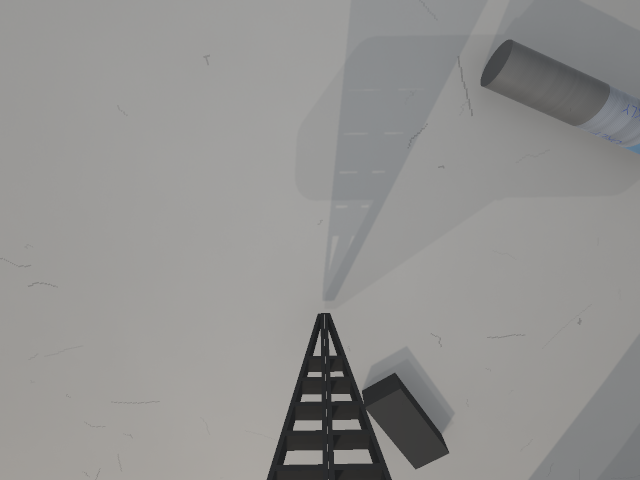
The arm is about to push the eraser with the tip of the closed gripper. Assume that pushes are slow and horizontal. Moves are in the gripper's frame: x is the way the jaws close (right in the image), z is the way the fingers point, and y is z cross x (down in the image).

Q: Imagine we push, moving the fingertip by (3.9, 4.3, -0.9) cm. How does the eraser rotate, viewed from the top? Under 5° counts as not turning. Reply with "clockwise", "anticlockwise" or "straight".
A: clockwise
